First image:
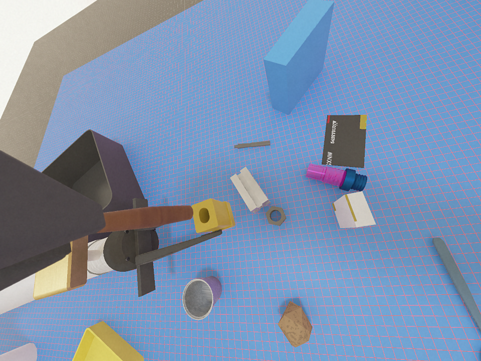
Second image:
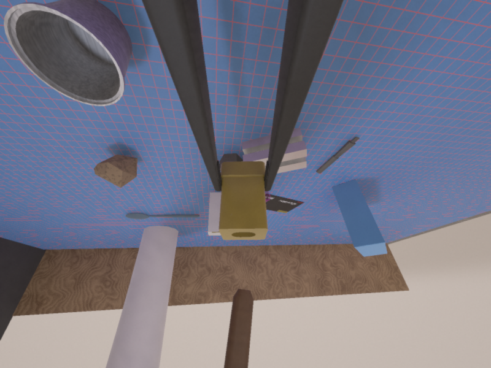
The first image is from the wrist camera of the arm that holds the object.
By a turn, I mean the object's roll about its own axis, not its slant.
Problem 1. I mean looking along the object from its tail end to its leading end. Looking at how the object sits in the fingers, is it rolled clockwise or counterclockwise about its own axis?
Clockwise

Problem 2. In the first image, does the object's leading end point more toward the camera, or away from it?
Away

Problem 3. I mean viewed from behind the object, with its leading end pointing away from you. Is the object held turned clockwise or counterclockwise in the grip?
Clockwise
